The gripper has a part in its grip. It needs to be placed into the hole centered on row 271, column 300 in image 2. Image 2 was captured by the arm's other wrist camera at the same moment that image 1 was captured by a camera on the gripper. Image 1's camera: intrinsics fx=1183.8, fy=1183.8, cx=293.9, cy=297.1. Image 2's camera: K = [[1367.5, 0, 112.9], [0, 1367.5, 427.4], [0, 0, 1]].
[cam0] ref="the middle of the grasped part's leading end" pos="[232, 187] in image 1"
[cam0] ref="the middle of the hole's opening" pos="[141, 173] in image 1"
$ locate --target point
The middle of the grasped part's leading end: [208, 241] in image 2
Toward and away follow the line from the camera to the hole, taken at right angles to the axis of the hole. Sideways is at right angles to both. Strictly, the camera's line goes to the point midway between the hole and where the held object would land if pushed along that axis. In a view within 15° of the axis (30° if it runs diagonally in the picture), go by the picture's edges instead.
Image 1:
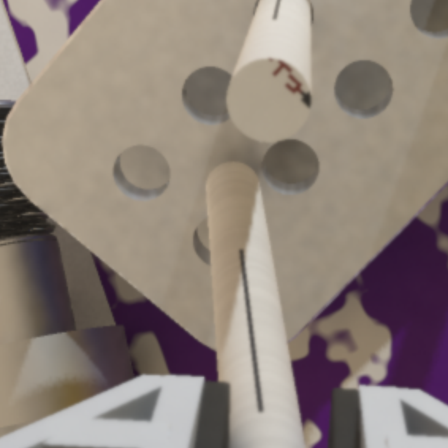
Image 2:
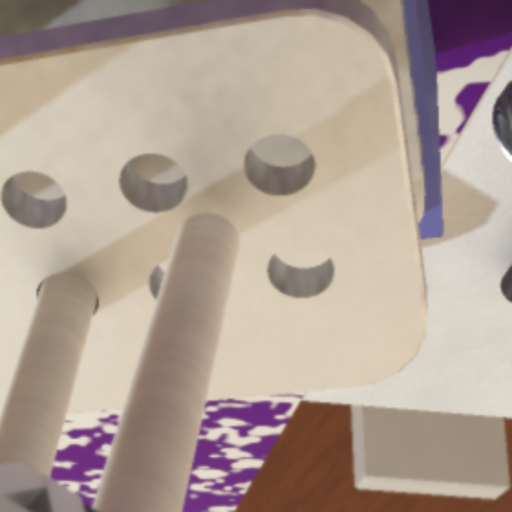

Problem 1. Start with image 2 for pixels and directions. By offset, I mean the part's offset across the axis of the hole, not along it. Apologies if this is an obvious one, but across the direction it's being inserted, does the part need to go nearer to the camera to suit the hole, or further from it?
further
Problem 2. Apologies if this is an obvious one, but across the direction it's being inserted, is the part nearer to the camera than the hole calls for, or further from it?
nearer
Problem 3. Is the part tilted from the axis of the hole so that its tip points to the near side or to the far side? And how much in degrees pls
9.0° to the far side
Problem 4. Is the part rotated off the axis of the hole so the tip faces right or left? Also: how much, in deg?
1.6° right
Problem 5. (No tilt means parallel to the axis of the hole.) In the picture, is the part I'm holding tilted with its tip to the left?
No
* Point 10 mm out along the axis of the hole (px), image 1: [129, 196]
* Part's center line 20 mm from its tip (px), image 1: [242, 264]
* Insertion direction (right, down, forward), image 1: [0.01, -0.35, 0.94]
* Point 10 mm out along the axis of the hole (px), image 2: [295, 334]
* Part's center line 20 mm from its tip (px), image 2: [179, 348]
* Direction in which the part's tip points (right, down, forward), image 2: [0.17, -0.55, 0.82]
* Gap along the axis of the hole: 5.1 mm
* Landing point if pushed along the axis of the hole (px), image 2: [213, 211]
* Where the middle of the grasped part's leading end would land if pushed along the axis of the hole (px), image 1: [235, 175]
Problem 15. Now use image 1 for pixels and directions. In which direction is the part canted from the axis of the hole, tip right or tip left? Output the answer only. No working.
Left
